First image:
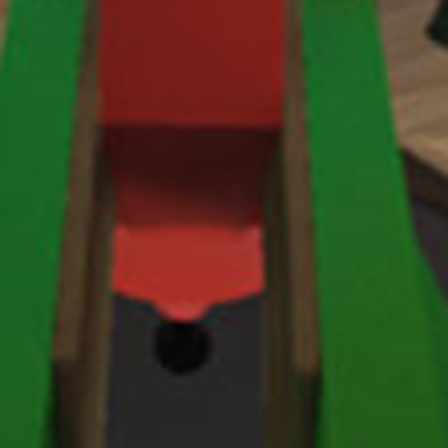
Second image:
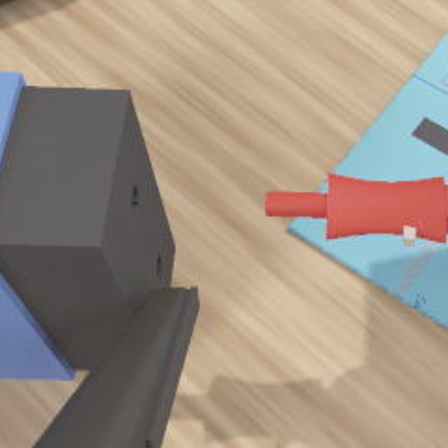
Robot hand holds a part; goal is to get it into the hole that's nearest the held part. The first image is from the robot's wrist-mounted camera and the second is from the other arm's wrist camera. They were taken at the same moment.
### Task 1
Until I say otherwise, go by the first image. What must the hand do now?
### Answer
It's lined up and straight, so guide it straight in.
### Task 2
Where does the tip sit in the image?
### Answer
(182, 289)
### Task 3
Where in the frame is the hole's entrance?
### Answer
(182, 344)
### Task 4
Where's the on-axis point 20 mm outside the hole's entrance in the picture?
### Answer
(182, 294)
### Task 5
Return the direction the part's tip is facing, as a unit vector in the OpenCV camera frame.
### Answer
[0.02, 0.41, 0.91]
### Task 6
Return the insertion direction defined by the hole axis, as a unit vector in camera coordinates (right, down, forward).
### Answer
[0.03, 0.41, 0.91]
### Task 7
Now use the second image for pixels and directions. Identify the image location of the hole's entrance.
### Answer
(135, 199)
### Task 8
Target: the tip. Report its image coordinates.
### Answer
(266, 203)
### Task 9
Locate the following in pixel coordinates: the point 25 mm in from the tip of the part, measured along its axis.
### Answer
(416, 208)
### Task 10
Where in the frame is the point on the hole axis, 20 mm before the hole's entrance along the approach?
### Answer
(256, 203)
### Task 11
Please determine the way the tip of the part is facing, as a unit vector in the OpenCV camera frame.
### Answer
[-1.00, -0.03, -0.04]
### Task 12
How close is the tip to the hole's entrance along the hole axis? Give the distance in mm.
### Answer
22 mm
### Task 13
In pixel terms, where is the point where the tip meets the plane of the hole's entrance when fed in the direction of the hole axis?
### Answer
(135, 199)
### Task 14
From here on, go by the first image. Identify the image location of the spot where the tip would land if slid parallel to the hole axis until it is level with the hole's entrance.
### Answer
(182, 343)
